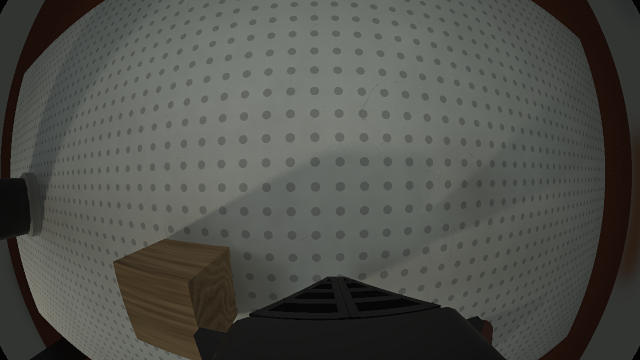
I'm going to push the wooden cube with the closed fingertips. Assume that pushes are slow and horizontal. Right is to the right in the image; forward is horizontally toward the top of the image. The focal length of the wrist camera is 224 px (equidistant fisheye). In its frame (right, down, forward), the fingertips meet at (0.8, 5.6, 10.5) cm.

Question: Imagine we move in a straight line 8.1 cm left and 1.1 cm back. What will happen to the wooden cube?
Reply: It slides along with almost no turn.

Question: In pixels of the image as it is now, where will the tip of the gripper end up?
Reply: (193, 294)

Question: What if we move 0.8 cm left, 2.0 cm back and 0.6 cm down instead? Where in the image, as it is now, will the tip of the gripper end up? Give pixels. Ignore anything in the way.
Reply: (319, 312)

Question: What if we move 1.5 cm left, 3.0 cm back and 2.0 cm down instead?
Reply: (308, 313)

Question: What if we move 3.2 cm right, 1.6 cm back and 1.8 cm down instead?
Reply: (383, 294)

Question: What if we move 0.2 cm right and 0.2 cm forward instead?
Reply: (339, 286)
